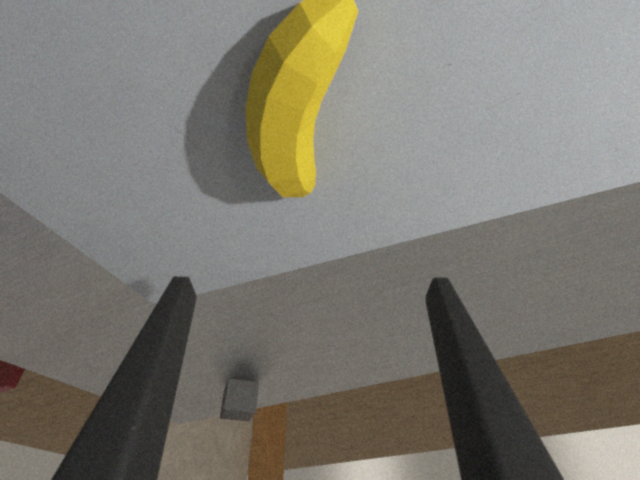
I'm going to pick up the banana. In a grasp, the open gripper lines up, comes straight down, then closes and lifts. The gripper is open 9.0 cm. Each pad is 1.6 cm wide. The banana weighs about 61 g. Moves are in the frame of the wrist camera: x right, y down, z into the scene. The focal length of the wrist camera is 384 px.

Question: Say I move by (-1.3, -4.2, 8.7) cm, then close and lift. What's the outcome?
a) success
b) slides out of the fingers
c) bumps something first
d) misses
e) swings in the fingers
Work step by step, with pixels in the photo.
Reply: Open fingertips: (218, 199) and (366, 201)
Their height above the table: 1.2 cm
Way in: clear.
The fingers overlap it by 0.6 cm from their tips.
They meet a corner or a slope.
That's too steep for friction to hold.
Answer: b

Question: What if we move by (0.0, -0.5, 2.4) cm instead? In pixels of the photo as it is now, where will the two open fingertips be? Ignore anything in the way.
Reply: (210, 268) and (413, 269)

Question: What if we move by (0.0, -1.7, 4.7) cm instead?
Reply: (223, 240) and (402, 241)
